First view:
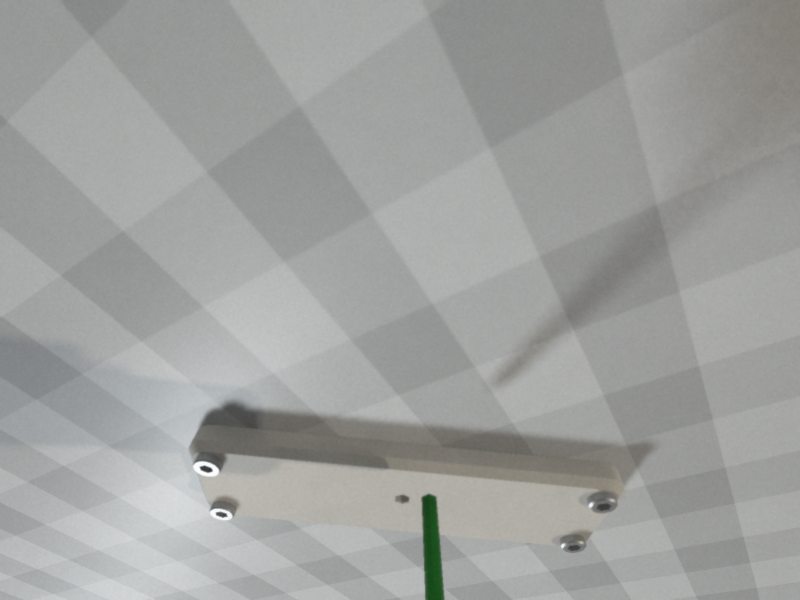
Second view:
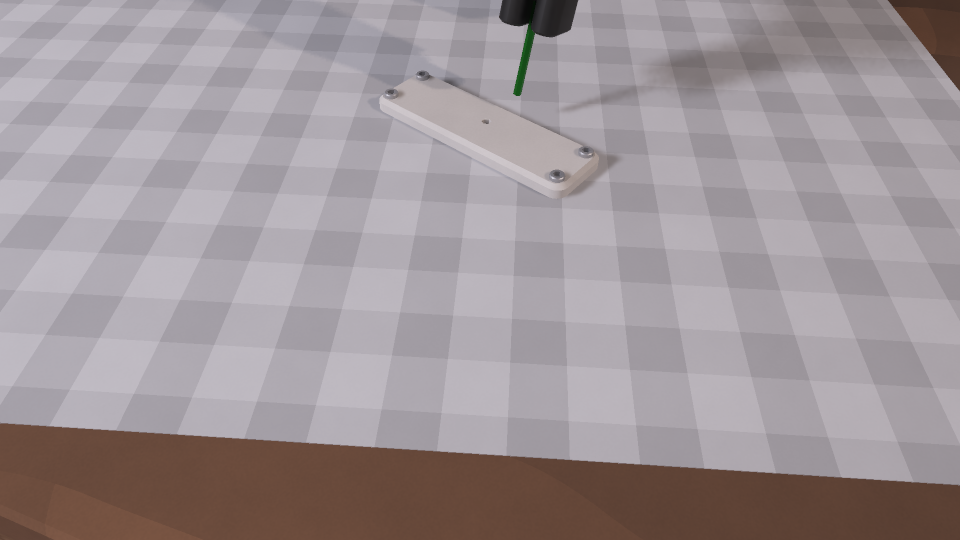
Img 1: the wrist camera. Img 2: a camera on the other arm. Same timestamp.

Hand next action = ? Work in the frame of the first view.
Swing the held part's back end 15° away from the camera, pivoting on its tip. Twist it 9° clockwise, as seen from its back end. Shift the held part 5.8 mm left and 14.3 mm away from the camera. Then push it straight in.
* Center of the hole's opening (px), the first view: [402, 499]
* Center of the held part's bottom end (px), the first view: [429, 499]
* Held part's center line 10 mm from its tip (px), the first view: [431, 544]
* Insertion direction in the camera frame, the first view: [0.05, -0.58, 0.81]
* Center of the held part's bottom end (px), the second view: [516, 94]
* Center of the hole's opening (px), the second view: [486, 121]
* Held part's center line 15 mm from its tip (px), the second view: [524, 59]
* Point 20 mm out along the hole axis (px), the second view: [487, 78]
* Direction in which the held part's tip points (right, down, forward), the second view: [-0.18, 0.81, 0.56]
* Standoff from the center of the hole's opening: 7.5 mm
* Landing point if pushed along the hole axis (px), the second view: [516, 110]
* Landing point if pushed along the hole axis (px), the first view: [428, 465]
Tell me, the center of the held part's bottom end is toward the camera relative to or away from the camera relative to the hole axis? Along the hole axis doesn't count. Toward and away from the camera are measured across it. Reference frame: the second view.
Away
